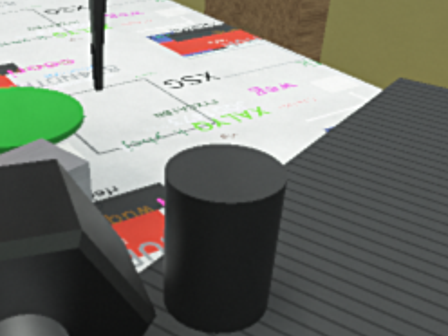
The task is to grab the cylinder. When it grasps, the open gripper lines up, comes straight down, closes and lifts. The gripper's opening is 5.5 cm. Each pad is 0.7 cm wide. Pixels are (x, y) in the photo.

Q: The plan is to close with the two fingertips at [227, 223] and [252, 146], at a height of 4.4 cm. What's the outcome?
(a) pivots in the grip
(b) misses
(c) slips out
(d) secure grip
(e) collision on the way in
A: e
